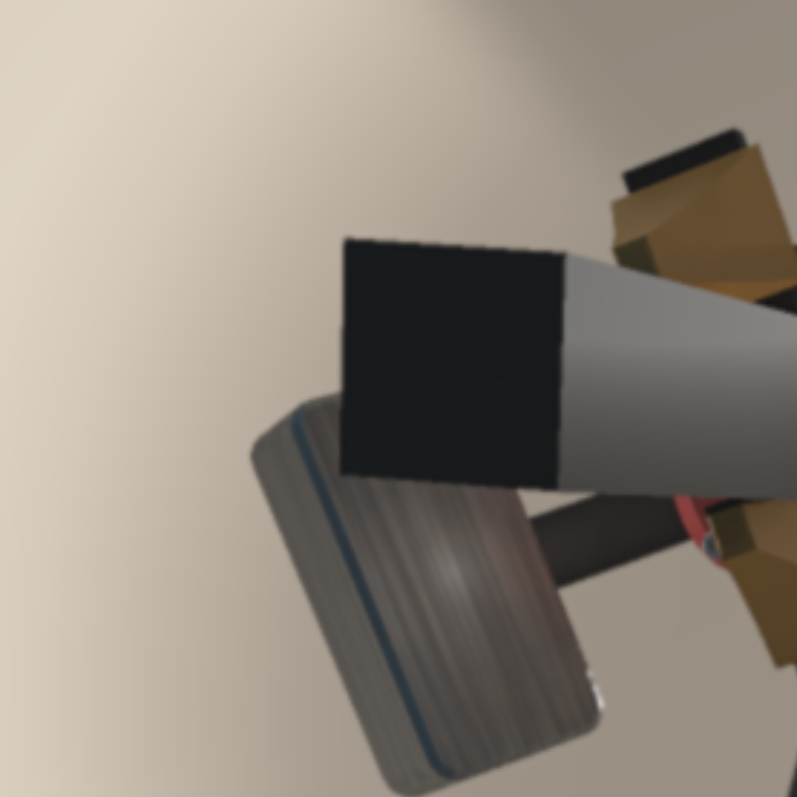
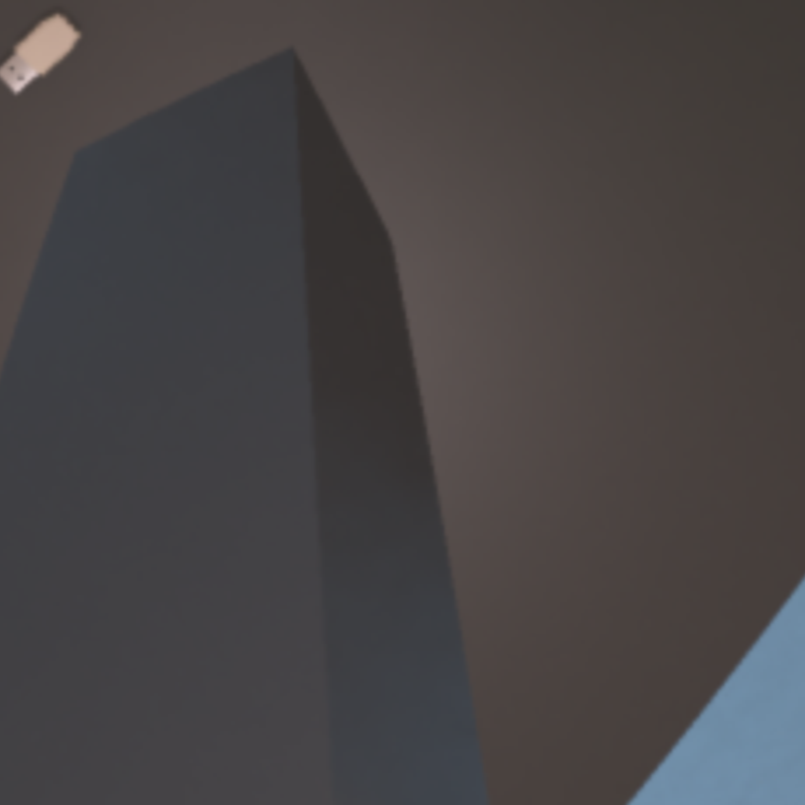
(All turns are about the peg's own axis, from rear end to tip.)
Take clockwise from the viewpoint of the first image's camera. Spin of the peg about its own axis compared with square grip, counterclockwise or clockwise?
Clockwise
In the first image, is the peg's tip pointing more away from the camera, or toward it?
Toward
